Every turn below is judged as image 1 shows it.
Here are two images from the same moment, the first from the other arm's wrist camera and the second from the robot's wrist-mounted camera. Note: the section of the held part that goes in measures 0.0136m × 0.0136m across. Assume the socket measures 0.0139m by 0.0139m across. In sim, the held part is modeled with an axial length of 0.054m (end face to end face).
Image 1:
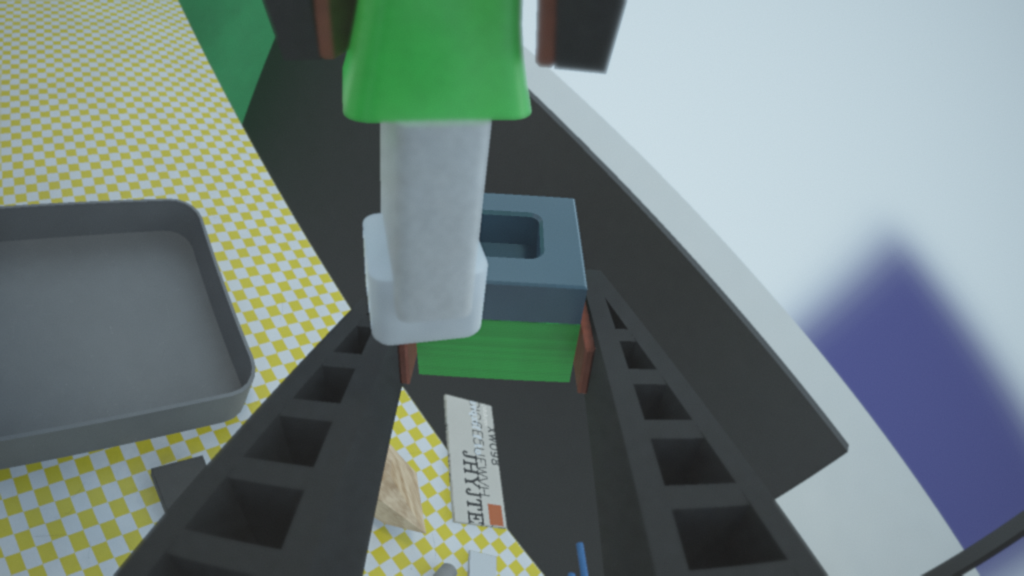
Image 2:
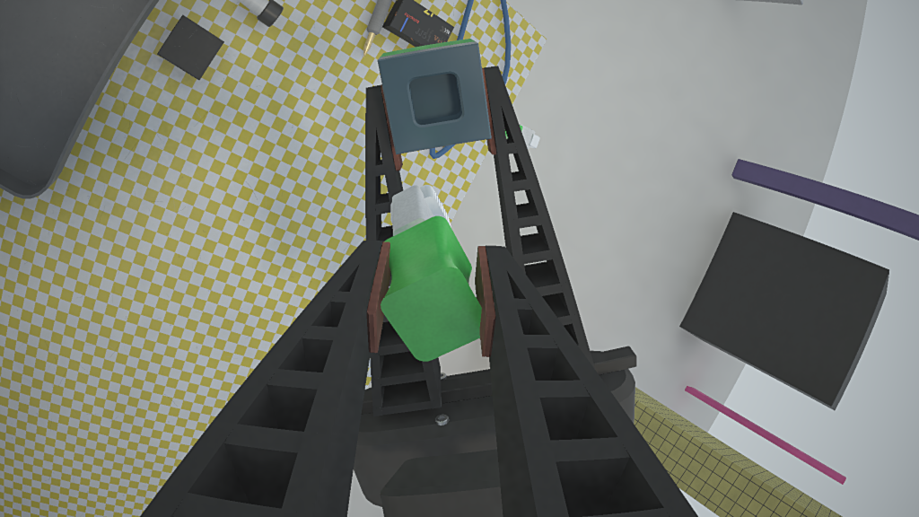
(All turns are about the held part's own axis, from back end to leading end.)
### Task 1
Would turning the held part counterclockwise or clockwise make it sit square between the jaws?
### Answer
clockwise
